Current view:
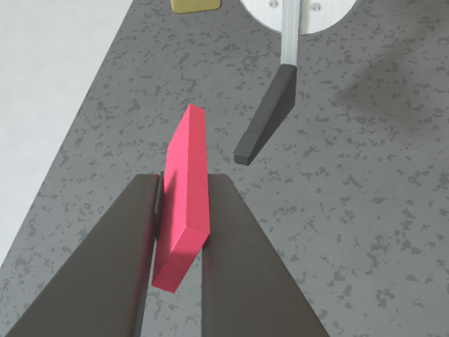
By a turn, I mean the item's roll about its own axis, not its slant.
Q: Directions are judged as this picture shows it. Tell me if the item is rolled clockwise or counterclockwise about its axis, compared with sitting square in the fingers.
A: Clockwise
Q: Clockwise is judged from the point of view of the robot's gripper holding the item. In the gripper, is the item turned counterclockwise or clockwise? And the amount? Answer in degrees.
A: Clockwise, 26°
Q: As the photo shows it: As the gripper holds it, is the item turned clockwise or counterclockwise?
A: Clockwise
